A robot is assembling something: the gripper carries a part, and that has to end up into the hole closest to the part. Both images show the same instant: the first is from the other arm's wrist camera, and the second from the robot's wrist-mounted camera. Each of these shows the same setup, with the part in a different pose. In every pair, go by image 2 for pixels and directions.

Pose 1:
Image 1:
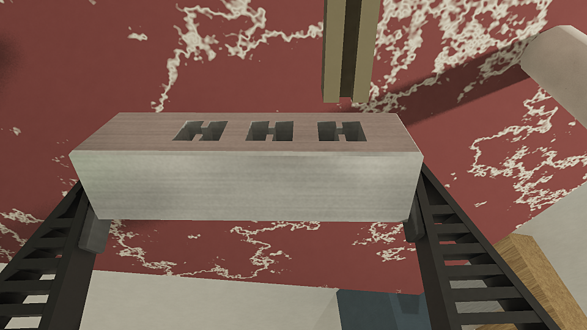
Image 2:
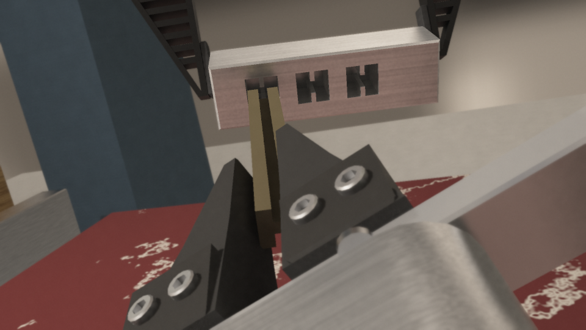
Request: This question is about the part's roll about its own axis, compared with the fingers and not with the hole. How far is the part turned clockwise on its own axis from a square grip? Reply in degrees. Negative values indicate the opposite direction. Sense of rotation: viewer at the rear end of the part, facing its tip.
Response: 28.4

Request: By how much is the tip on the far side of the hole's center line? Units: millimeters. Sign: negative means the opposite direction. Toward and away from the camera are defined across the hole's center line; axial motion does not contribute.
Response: 0.0

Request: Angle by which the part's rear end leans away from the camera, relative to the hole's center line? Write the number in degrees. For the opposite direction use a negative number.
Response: 0.6

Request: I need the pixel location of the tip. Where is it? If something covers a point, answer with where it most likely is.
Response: [264, 102]

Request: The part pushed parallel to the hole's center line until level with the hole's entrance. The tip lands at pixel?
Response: [263, 93]

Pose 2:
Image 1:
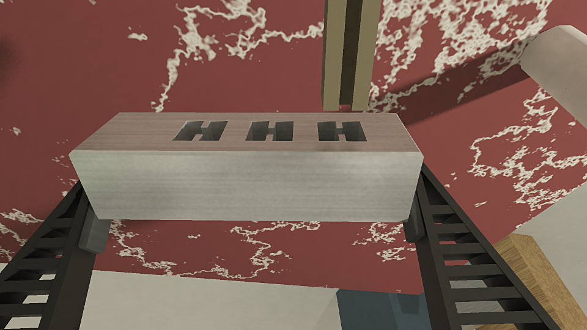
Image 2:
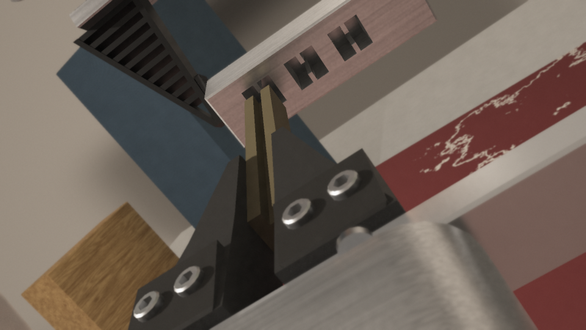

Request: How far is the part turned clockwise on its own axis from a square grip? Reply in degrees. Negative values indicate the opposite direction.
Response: 0.0

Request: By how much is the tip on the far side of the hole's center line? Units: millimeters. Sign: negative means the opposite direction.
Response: 0.0

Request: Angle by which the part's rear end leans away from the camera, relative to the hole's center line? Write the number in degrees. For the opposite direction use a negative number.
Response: 0.0

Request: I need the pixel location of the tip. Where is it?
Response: [265, 104]

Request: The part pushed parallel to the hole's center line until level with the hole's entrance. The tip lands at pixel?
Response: [264, 96]
